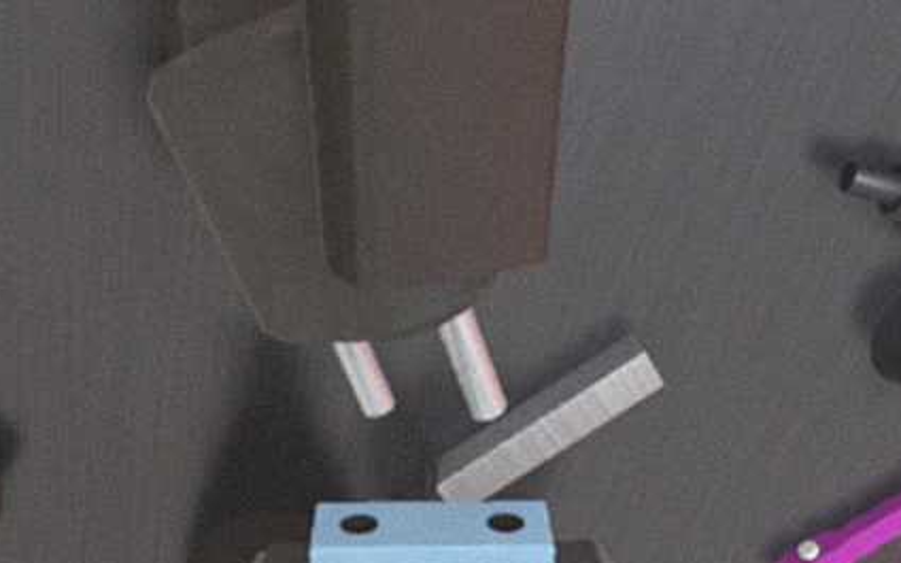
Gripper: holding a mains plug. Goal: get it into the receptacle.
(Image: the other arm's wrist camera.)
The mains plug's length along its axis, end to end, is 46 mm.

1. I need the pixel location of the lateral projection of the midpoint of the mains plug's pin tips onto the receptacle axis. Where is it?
(431, 443)
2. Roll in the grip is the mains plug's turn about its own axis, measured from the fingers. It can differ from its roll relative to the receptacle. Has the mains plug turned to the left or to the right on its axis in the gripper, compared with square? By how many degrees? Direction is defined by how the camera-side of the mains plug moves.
right, 26 degrees
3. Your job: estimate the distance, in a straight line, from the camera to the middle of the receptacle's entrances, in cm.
13.0 cm
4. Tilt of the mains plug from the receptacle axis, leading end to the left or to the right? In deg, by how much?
right, 20 degrees
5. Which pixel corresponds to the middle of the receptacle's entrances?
(432, 523)
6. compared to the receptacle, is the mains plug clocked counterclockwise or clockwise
clockwise
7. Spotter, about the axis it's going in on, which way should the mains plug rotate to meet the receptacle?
Counterclockwise
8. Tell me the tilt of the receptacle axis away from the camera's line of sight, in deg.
59 degrees
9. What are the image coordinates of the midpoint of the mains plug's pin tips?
(433, 411)
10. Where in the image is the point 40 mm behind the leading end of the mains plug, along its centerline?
(298, 85)
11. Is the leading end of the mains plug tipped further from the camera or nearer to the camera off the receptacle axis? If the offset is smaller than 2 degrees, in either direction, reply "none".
none
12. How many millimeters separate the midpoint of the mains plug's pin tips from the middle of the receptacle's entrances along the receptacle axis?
11 mm
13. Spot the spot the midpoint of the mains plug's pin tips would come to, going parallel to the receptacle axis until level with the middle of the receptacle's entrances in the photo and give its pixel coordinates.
(434, 489)
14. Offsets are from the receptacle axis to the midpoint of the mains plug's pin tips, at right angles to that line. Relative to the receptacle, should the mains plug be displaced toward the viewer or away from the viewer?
Toward the viewer
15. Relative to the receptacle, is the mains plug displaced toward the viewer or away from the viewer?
Away from the viewer
